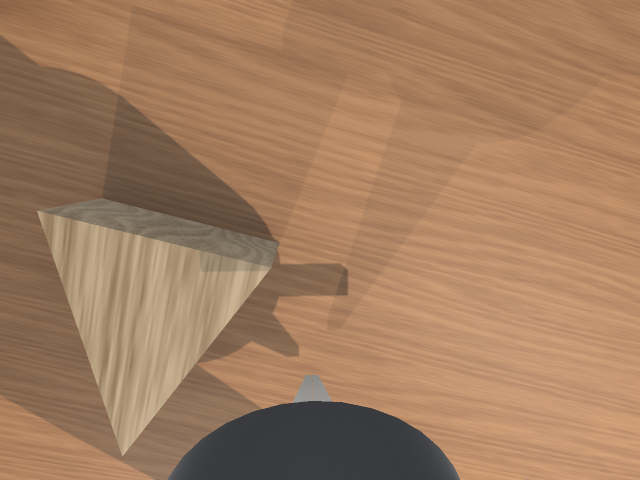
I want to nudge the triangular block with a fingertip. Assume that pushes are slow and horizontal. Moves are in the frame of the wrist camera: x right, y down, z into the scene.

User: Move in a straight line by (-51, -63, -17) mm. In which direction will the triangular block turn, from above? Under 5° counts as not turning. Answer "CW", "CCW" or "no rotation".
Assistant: CCW

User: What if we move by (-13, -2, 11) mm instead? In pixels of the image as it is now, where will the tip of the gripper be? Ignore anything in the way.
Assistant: (285, 366)

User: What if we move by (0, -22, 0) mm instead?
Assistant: (311, 331)

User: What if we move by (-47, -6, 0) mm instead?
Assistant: (208, 366)
